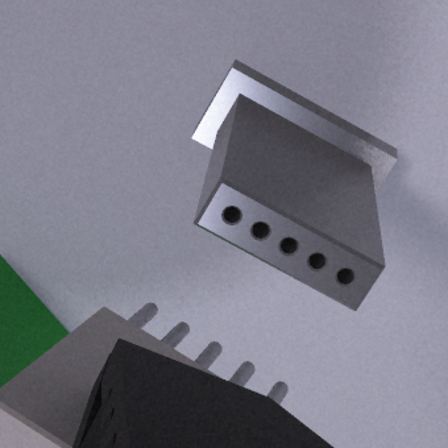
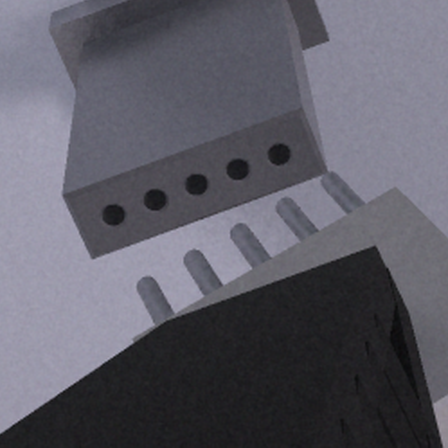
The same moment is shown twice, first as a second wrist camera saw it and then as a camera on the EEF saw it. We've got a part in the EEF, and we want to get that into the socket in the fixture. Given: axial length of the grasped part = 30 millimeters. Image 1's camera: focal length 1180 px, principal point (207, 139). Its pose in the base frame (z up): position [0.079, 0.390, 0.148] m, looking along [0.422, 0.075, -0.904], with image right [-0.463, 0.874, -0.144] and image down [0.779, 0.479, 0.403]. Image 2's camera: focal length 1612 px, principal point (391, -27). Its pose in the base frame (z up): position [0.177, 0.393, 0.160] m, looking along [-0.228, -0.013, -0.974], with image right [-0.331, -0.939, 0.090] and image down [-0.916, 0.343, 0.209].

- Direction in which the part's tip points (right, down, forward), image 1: [0.29, -0.16, 0.94]
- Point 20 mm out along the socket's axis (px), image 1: (284, 332)
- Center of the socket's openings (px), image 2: (196, 186)
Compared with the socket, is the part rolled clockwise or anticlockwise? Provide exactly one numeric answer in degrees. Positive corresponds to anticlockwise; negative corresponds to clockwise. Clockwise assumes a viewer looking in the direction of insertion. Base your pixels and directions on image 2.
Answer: 3
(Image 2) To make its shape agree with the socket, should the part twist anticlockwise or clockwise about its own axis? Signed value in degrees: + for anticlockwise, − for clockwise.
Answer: -3
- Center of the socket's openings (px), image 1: (289, 246)
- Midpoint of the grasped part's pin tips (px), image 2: (239, 232)
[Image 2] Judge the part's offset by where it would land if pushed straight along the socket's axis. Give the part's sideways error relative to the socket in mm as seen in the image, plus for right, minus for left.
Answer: +3 mm
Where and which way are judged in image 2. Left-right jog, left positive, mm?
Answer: 3 mm
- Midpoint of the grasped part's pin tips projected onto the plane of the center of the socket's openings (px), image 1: (229, 262)
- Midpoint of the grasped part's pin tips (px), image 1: (215, 348)
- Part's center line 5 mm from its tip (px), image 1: (199, 367)
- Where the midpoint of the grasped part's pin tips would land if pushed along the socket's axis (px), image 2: (229, 113)
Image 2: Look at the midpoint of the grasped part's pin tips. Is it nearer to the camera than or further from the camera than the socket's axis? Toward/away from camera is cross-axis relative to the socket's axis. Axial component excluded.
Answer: Nearer
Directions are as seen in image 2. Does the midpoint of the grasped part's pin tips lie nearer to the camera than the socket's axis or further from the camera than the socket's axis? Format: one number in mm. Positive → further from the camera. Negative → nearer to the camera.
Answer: -6
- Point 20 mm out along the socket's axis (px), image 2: (201, 317)
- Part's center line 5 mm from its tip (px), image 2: (261, 262)
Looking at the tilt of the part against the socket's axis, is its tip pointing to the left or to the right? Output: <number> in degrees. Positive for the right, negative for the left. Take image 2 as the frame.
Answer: -14
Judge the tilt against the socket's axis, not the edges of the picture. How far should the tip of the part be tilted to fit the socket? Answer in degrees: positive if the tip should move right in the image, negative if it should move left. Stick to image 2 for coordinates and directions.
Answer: +14°
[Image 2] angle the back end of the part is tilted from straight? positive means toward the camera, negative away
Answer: +3°
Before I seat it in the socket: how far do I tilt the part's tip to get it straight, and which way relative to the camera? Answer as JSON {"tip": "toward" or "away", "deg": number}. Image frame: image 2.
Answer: {"tip": "toward", "deg": 3}
